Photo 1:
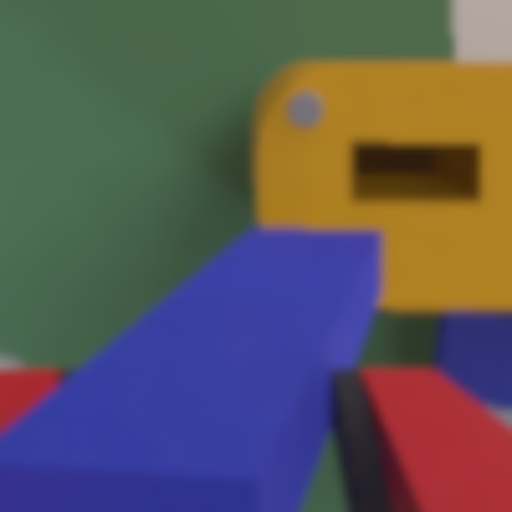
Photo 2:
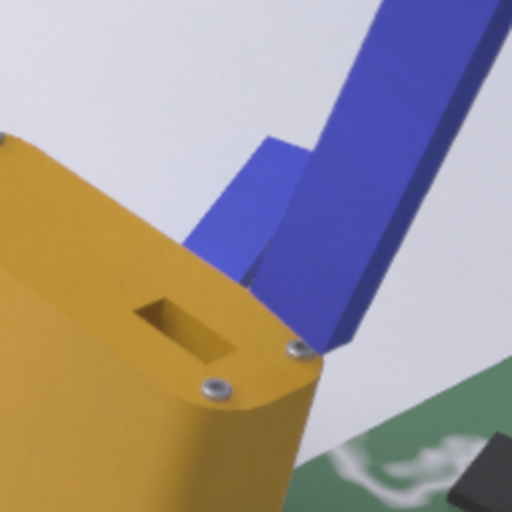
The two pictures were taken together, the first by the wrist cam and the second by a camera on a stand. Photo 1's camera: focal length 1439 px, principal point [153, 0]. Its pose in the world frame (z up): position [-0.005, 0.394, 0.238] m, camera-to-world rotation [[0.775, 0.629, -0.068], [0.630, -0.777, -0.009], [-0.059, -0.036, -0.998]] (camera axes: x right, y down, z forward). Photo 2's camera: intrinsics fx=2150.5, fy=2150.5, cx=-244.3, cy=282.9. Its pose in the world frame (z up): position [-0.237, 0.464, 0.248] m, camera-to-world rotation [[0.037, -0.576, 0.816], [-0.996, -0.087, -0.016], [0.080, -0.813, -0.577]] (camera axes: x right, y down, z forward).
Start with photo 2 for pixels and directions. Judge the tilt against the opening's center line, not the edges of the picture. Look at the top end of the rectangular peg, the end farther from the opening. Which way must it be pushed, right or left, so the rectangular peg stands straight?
Left
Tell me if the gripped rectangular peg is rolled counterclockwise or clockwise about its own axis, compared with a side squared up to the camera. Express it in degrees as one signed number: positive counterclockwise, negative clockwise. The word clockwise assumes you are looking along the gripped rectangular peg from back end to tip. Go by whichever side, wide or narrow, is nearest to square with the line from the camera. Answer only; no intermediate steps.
-26.9
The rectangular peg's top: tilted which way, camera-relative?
Toward the camera.
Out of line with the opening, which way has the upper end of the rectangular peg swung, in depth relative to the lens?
Toward the lens
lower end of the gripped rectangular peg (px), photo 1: [316, 258]
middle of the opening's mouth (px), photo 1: [415, 172]
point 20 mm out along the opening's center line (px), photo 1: [439, 188]
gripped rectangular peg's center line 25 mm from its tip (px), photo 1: [289, 295]
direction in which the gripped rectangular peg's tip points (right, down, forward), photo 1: [0.22, 0.03, 0.98]
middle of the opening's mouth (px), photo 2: [185, 330]
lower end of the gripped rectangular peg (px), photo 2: [299, 316]
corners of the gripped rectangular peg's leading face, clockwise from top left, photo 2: [248, 291], [279, 278], [351, 342], [321, 356]
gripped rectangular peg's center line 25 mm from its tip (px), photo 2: [362, 186]
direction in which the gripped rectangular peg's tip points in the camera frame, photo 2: [-0.18, 0.72, 0.67]
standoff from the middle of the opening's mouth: 6.7 mm
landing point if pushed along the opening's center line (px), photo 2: [289, 353]
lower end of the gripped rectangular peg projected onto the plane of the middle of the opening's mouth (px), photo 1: [313, 250]
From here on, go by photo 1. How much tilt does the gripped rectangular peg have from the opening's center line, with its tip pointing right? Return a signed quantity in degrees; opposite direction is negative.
+9.1
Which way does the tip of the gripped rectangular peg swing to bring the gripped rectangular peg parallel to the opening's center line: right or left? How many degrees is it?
9.1° left
